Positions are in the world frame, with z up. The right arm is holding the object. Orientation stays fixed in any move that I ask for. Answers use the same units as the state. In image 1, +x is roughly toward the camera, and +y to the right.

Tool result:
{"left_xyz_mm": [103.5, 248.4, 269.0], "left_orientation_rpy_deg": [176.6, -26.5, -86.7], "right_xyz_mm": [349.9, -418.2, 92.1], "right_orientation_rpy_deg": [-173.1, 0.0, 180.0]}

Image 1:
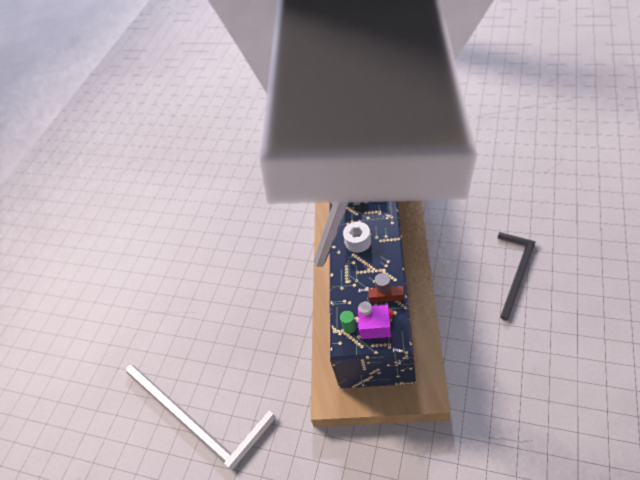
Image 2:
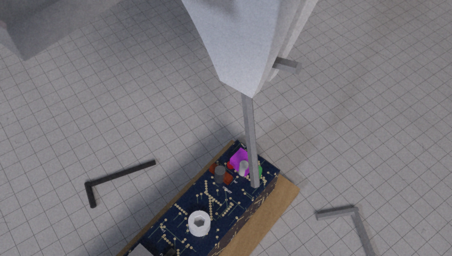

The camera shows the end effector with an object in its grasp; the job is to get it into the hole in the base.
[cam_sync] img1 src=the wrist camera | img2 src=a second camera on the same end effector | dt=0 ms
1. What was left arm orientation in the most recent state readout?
[176.6, -26.5, -86.7]
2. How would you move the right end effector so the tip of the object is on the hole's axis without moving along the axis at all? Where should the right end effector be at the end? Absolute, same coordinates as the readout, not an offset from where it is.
[328.7, -407.9, 92.1]
